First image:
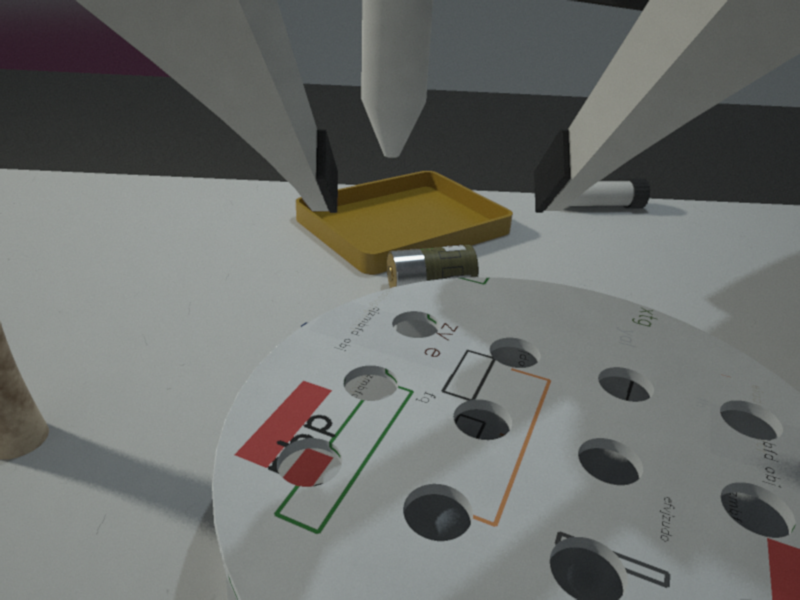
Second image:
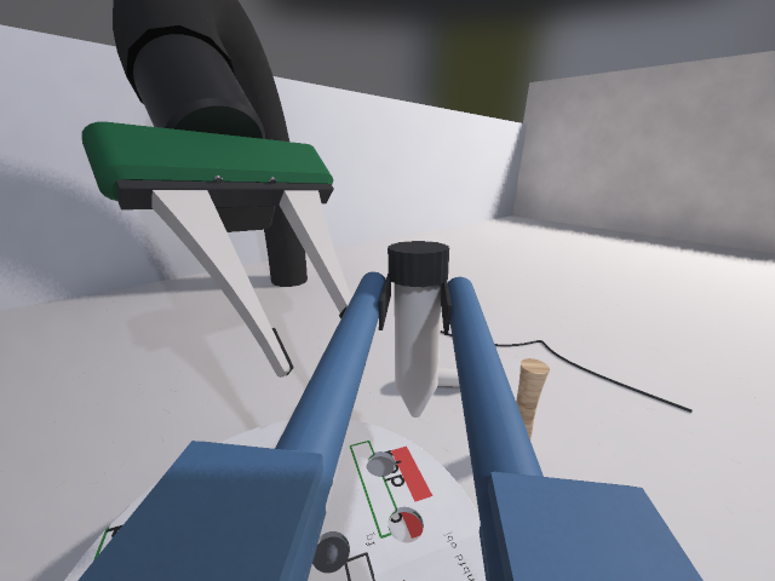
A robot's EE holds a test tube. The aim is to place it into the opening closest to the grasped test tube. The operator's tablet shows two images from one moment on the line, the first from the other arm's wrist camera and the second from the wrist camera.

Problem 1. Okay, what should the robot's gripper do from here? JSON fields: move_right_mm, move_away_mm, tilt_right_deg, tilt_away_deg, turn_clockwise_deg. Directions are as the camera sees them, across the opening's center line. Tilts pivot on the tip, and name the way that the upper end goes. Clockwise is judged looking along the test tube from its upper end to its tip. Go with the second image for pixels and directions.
{"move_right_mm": -1.0, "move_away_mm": 6.7, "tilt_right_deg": 3, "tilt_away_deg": -2, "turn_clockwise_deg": 0}
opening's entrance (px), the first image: (370,382)
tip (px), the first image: (391,154)
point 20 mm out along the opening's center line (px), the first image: (371,339)
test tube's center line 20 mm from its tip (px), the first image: (394,89)
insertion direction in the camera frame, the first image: [-0.04, 0.85, 0.53]
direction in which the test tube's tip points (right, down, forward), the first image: [-0.05, 0.82, 0.58]
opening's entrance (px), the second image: (405,523)
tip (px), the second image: (415,414)
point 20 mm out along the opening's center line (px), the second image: (407,500)
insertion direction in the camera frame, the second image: [-0.03, 0.92, 0.38]
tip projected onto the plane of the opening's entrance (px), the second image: (406,535)
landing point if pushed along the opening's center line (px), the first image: (383,374)
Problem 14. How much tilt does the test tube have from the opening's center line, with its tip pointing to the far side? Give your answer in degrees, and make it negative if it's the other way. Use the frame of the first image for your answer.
3
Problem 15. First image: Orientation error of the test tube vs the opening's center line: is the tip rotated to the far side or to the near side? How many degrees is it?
3° to the far side
